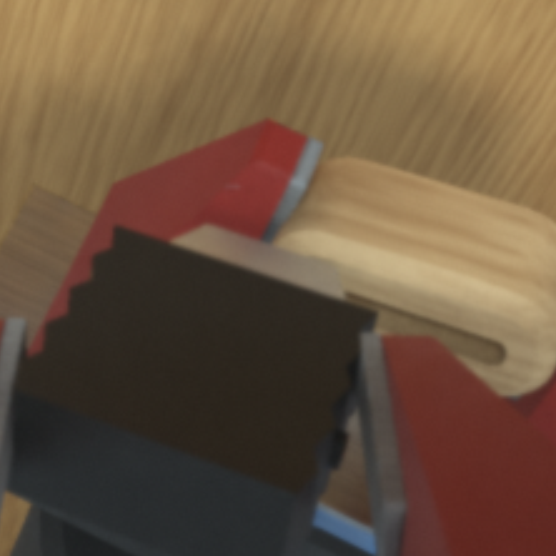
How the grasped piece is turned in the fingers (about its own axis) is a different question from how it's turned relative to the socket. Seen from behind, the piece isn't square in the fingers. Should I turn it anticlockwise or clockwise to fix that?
anticlockwise
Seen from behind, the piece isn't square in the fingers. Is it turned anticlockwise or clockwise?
clockwise
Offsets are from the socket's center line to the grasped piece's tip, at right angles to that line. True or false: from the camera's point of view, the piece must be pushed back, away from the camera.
True
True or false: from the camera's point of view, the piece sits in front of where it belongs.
True
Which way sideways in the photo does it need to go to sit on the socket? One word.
right
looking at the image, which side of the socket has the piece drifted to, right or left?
left
